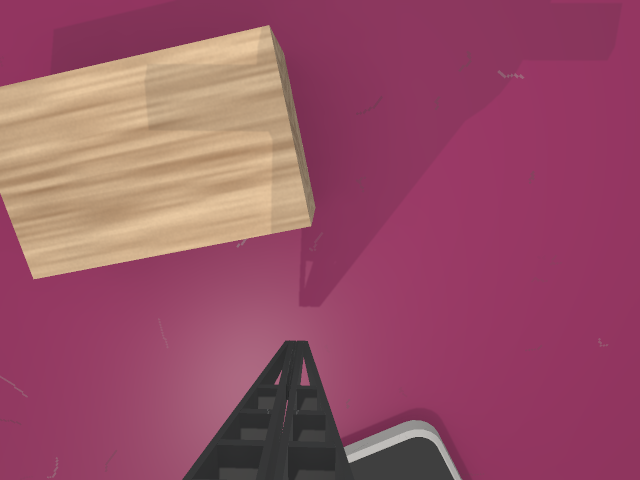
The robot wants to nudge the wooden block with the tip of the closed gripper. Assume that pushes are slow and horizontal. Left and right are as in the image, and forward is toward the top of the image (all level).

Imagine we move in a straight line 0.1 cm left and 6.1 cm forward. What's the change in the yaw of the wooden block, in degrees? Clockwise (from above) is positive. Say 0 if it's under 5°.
-23

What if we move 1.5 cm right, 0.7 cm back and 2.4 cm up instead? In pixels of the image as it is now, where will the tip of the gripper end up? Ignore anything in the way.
[346, 412]

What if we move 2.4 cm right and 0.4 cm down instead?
[369, 341]

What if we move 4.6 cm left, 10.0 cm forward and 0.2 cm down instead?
[124, 11]

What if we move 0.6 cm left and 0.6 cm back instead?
[280, 363]

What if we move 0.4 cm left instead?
[284, 346]

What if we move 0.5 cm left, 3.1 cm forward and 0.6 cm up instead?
[276, 260]

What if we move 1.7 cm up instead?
[291, 376]

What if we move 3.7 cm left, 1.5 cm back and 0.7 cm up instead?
[181, 397]
